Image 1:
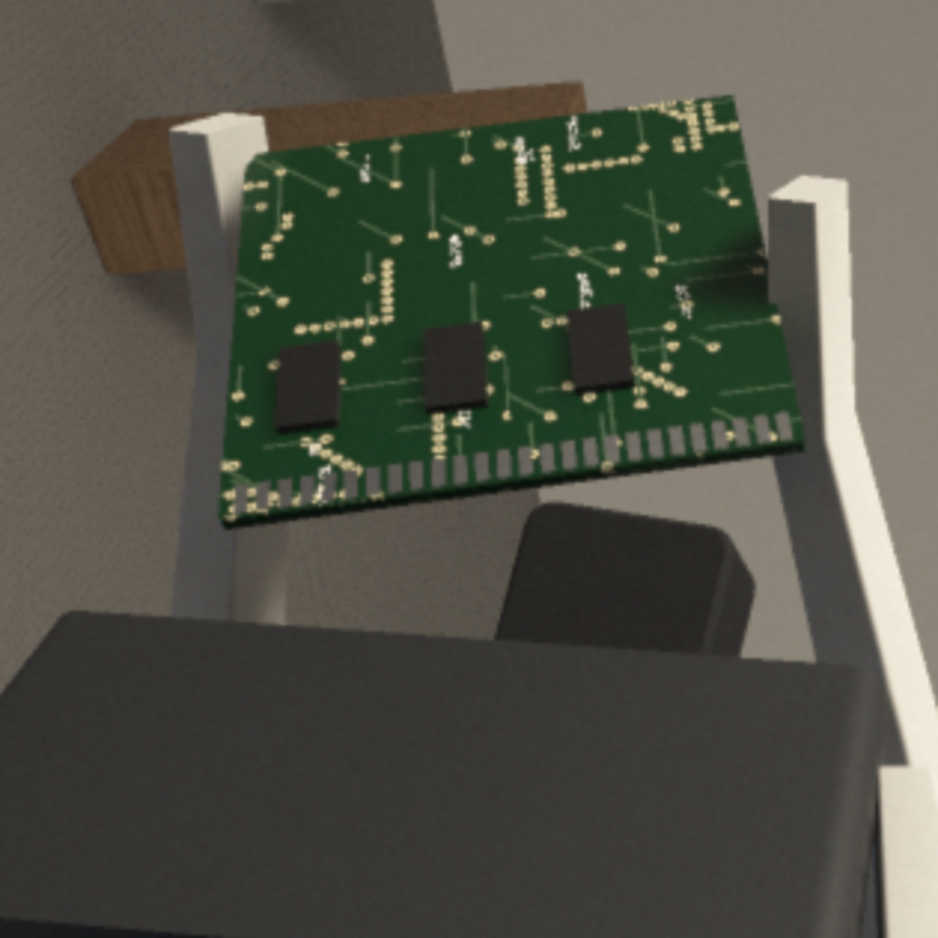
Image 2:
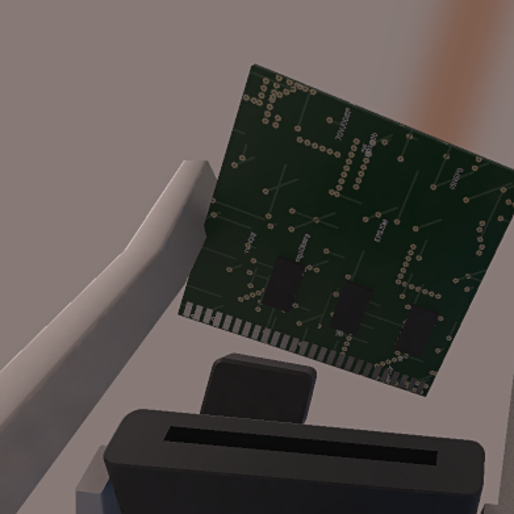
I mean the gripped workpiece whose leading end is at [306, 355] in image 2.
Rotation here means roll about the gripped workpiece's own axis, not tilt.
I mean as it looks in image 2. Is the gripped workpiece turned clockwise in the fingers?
no
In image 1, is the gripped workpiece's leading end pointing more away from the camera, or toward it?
toward
